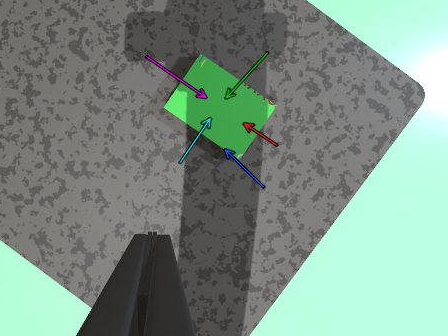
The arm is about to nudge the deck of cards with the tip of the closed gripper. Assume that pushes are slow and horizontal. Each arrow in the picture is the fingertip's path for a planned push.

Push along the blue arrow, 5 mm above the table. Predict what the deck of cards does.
It slides, and turns clockwise by about 10° (seen from above).
